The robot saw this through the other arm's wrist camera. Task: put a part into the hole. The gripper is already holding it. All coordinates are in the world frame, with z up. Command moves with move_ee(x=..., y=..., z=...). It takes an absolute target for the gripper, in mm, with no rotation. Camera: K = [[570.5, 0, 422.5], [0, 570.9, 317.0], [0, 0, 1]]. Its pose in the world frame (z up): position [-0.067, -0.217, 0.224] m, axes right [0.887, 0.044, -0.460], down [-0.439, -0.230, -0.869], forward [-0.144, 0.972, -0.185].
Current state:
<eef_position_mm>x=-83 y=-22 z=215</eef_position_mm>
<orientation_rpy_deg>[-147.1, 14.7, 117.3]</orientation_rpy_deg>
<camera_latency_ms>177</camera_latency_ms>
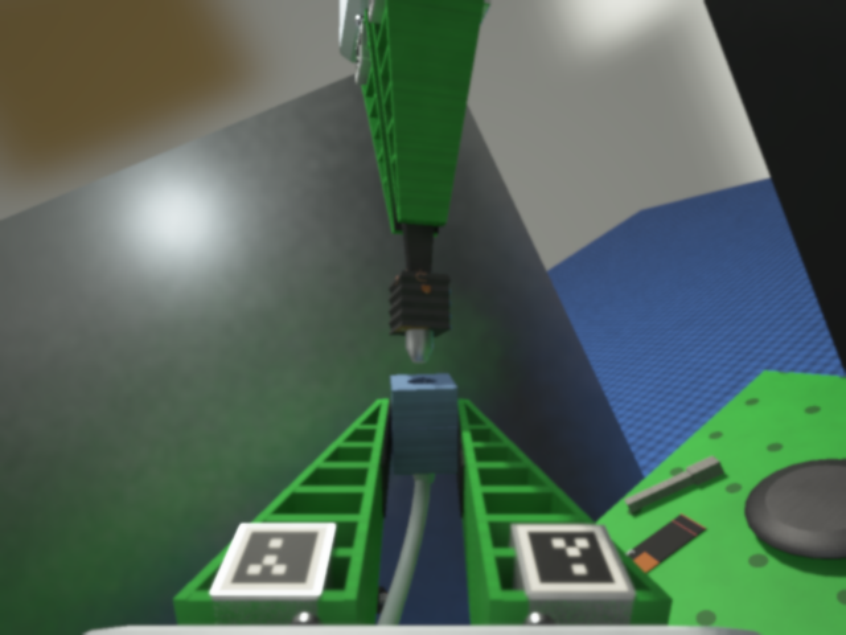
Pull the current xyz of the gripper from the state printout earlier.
x=-83 y=-22 z=215
